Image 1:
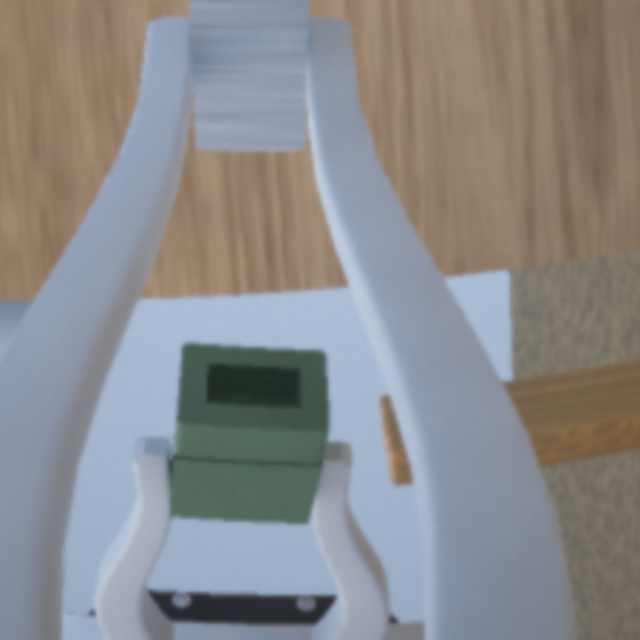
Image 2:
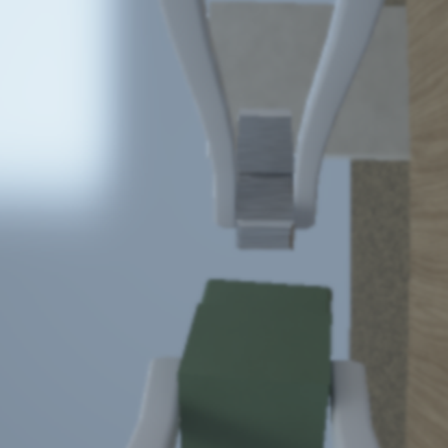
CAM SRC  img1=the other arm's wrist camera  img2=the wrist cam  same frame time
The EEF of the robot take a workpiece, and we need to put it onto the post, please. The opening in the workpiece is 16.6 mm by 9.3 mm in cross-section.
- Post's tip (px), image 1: (250, 137)
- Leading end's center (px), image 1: (254, 385)
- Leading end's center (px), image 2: (268, 320)
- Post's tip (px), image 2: (265, 237)
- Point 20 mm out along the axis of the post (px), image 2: (265, 276)
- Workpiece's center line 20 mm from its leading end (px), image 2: (259, 378)
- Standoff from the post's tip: 5.18 cm
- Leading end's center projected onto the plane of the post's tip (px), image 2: (267, 208)
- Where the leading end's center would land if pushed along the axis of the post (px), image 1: (252, 175)
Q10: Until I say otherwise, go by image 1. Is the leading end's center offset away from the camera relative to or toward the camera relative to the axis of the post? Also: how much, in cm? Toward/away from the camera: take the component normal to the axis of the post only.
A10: 0.88 cm toward
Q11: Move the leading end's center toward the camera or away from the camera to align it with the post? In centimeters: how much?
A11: 0.88 cm away
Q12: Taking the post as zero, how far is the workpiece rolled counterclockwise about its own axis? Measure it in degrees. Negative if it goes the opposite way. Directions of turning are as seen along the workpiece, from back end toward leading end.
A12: 0.0
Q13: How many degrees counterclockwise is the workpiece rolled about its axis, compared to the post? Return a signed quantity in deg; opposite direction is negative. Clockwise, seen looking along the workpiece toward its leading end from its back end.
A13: 0.0
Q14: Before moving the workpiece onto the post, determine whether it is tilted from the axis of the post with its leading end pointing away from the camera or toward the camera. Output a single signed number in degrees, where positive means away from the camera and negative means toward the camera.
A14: 0.1
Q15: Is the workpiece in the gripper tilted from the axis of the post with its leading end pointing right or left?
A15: Right
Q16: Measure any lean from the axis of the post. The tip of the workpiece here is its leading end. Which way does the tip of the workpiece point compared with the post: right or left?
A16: Right
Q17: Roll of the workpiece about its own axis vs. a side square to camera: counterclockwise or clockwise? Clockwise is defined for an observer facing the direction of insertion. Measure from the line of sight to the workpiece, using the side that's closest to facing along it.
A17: Clockwise
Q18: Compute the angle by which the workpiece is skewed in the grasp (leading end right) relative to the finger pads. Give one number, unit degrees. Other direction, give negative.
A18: 4.3
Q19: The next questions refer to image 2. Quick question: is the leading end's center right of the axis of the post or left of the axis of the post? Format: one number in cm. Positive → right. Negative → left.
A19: 0.06
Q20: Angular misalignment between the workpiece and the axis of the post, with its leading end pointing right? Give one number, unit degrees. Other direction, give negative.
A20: 5.2
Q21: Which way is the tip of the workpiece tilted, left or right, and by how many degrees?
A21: Right, 5.2 degrees
